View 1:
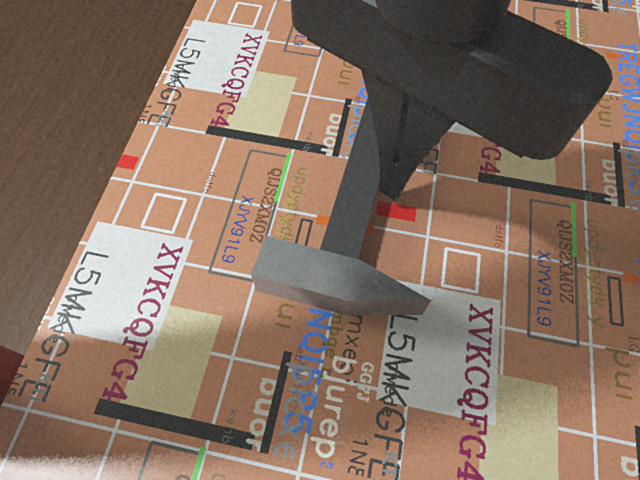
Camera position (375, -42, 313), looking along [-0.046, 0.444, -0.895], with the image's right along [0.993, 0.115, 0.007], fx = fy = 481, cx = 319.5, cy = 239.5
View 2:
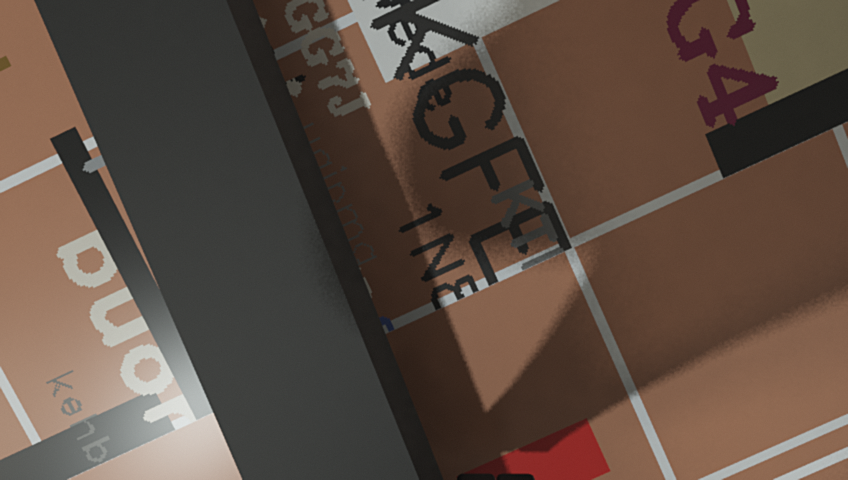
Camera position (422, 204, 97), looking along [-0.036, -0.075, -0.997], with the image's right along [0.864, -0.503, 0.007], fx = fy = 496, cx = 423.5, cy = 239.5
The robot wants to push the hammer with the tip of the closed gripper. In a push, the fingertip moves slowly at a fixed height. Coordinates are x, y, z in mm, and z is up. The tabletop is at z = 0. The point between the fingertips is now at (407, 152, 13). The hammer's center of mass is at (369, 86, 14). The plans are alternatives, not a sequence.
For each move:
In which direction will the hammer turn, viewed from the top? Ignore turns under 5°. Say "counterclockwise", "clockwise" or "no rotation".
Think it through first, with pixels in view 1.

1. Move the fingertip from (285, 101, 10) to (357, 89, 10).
Center of mass: (330, 267)
Path: (213, 237) to (312, 264)
Looking along the push, its line passes 1 mm left of the center of mass.
That leaves almost no lever to turn it.
Answer: no rotation

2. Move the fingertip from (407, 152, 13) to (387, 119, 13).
Center of mass: (330, 267)
Path: (390, 192) to (360, 228)
Looking along the push, its line passes 1 mm right of the center of mass.
The fingertip meets that side 69° from head-on, so it slides along it, and the force ends up right of the center of mass.
That turns it counterclockwise.
Answer: counterclockwise

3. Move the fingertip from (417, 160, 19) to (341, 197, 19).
Center of mass: (330, 267)
Path: (406, 179) to (308, 130)
Looking along the push, its line passes 88 mm right of the center of mass.
Pushing on the right turns it counterclockwise.
Answer: counterclockwise
